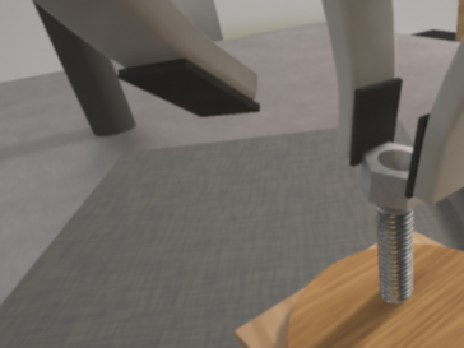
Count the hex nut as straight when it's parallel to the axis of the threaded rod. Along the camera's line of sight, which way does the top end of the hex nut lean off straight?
Toward the camera
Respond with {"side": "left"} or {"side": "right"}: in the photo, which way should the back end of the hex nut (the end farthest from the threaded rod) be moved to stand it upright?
{"side": "left"}
